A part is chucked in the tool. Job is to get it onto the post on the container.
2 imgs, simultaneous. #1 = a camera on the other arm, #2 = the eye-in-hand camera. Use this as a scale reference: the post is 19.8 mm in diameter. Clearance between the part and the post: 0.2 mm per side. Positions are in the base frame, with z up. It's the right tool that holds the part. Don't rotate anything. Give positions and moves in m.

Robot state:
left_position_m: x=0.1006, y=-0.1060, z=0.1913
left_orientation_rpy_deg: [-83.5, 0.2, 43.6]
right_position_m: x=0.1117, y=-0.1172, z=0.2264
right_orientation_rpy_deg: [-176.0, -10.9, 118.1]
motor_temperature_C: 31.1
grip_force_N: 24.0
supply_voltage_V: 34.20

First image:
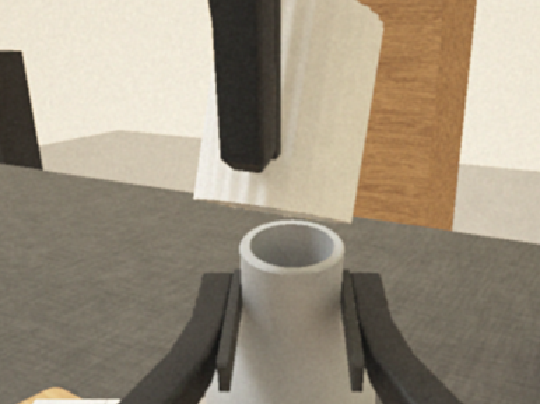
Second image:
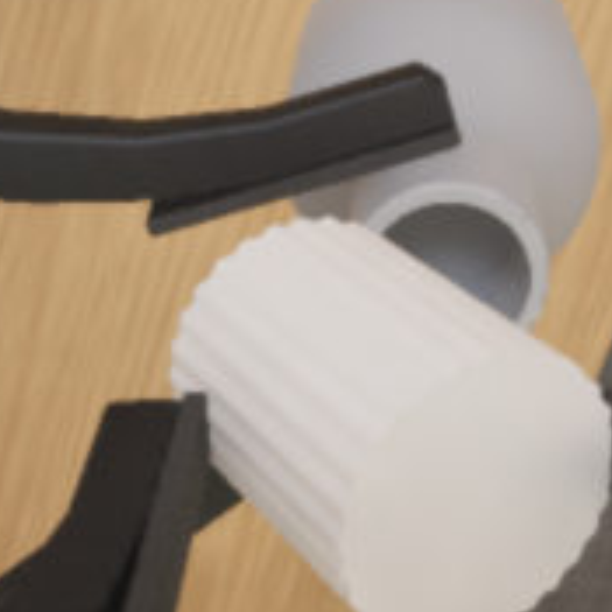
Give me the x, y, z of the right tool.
x=0.1117, y=-0.1172, z=0.2264

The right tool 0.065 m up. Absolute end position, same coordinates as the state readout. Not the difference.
x=0.1117, y=-0.1172, z=0.2914

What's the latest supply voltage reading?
34.20 V
